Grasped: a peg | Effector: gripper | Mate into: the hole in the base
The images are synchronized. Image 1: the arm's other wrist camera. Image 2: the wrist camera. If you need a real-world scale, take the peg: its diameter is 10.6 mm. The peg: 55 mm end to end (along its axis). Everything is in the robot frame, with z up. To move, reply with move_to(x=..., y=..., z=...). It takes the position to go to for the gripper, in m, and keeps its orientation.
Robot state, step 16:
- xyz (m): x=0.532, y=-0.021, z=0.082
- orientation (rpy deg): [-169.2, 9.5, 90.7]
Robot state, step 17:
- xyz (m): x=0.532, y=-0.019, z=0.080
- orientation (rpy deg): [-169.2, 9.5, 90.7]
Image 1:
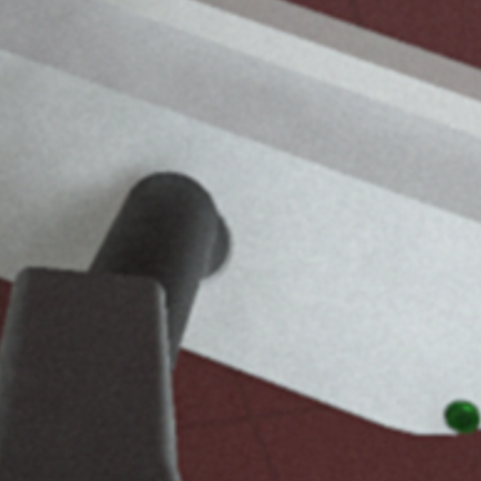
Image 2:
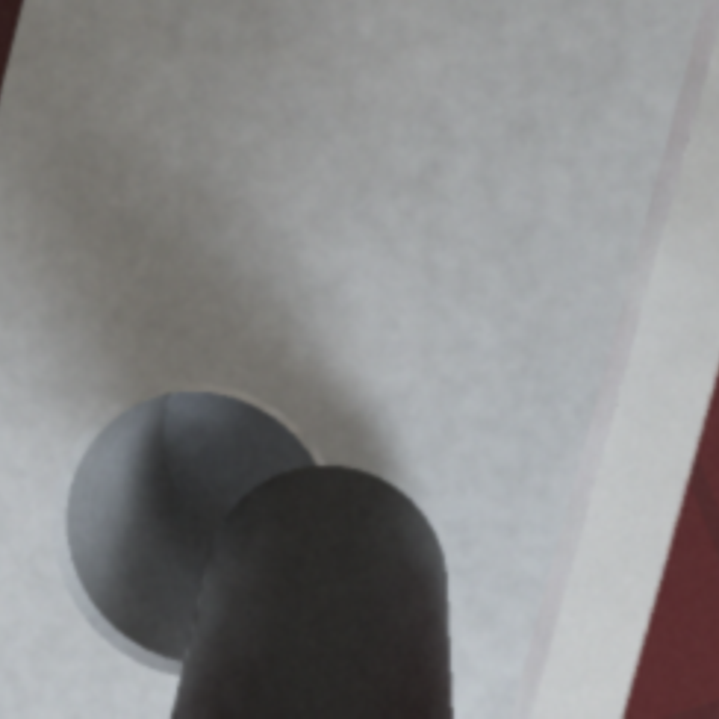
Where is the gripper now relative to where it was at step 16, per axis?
x=0.000, y=0.002, z=-0.002
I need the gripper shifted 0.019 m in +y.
move_to(x=0.532, y=0.000, z=0.080)
